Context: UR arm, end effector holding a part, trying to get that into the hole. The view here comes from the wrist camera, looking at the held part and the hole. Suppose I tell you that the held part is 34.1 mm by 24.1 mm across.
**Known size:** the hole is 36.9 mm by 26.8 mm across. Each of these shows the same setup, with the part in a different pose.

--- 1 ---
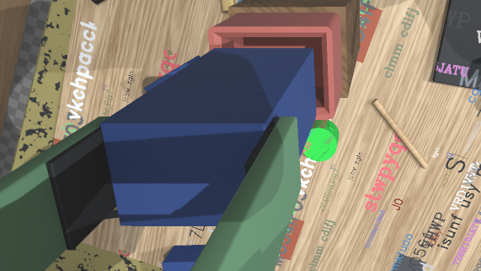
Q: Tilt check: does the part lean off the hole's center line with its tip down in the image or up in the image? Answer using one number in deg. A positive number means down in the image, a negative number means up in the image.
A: 0.0
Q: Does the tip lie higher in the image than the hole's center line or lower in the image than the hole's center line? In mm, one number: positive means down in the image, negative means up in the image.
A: 0
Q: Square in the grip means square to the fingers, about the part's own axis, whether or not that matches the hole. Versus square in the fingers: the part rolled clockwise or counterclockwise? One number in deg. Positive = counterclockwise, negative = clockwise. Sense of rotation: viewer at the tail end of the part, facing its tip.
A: 0.0
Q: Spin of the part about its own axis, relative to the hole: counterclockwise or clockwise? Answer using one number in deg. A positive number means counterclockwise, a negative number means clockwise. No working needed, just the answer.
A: 0.0
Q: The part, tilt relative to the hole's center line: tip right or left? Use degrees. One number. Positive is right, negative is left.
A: 0.0
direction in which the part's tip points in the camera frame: [0.02, -0.37, 0.93]

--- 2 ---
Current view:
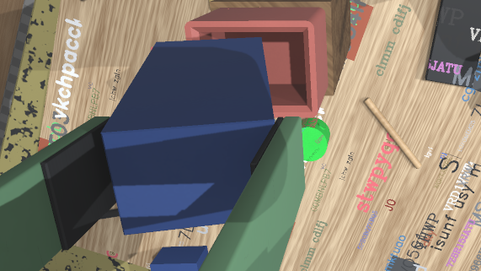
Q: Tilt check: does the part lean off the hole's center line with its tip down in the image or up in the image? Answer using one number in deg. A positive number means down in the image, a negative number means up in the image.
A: -2.7
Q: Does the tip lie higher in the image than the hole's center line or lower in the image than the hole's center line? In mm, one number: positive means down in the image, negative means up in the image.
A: 0
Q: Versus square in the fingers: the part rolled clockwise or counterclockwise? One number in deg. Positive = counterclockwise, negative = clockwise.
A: -0.3
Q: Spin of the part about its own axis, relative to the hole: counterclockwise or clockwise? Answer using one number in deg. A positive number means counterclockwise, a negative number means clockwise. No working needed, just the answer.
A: 0.0
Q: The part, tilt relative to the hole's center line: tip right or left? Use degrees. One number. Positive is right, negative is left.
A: -13.8
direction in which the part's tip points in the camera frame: [-0.22, -0.40, 0.89]

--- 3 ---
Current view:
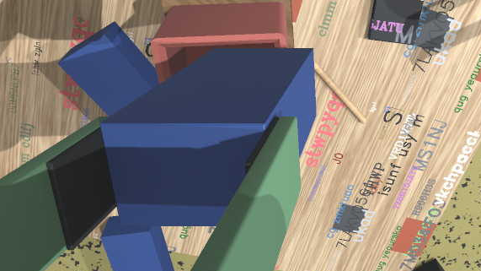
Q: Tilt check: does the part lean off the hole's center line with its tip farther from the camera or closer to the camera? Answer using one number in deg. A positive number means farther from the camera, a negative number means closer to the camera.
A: 7.4
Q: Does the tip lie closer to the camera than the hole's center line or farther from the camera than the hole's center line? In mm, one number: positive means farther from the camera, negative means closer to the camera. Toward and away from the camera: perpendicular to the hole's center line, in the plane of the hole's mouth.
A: -5
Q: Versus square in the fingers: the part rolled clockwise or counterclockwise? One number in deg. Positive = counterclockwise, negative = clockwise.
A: 0.0
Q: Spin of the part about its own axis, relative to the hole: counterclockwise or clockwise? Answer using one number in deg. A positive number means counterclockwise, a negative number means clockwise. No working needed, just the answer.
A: 0.0
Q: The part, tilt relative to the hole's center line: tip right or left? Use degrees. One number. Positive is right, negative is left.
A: 11.5
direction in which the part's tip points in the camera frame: [0.02, -0.37, 0.93]

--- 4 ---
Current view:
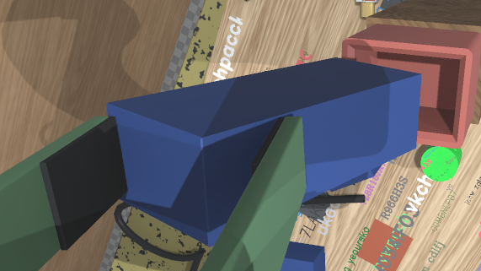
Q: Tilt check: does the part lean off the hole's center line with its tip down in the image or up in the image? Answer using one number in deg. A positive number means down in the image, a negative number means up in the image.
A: 1.5
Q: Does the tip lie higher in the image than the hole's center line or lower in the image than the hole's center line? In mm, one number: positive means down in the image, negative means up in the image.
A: 0
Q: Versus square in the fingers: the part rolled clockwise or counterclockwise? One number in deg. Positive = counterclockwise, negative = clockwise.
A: -3.4
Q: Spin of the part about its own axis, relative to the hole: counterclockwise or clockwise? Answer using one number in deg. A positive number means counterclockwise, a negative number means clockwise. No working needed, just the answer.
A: 0.2
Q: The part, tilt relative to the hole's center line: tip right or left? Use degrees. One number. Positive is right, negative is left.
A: 20.8
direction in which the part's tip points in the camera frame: [0.59, -0.26, 0.76]

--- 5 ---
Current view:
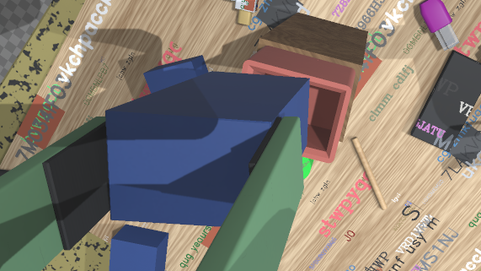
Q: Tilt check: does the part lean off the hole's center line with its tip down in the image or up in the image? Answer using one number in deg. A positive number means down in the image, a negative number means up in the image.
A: 5.6
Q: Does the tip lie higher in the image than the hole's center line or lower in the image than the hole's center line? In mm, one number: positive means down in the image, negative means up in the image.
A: -10
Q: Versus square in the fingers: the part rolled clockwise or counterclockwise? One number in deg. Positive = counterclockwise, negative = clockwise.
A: -4.3
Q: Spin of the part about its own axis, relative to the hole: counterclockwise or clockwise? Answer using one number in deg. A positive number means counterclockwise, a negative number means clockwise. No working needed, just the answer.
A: 10.8
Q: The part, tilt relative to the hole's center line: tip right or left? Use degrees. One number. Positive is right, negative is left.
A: -1.5
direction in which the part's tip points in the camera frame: [-0.02, -0.25, 0.97]
